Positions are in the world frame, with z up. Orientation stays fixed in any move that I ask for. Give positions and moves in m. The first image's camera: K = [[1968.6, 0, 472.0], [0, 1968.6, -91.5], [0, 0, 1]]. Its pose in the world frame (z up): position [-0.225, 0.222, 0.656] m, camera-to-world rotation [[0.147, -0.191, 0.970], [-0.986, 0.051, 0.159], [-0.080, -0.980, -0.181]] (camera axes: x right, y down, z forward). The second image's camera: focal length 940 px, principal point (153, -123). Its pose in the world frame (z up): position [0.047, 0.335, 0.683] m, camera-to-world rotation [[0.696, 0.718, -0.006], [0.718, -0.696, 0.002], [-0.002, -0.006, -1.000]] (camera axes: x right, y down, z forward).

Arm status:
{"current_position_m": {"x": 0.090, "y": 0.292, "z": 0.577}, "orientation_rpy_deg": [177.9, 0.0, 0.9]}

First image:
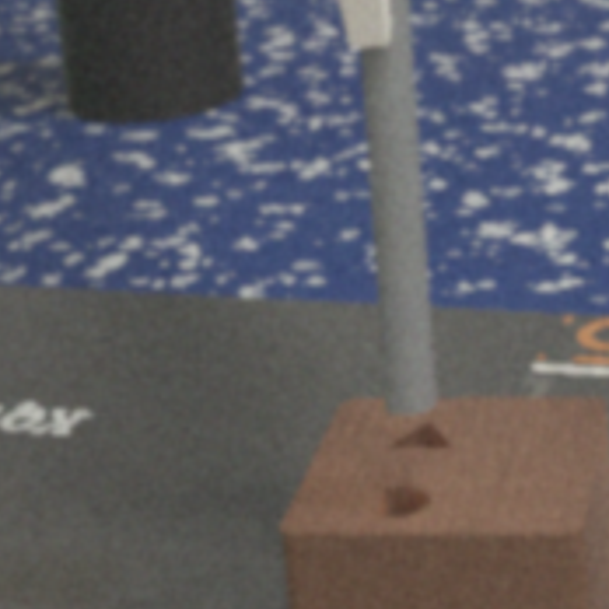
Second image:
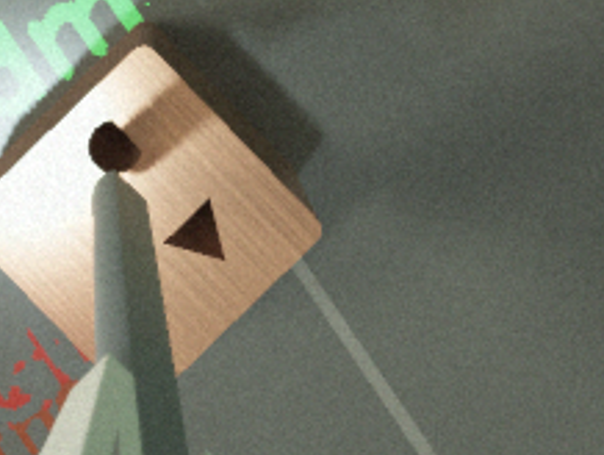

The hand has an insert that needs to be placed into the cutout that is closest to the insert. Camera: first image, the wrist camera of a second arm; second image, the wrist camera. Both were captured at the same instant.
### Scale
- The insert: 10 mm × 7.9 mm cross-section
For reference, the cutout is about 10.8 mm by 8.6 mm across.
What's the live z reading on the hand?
0.577
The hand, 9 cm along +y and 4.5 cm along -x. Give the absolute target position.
{"x": 0.045, "y": 0.382, "z": 0.577}
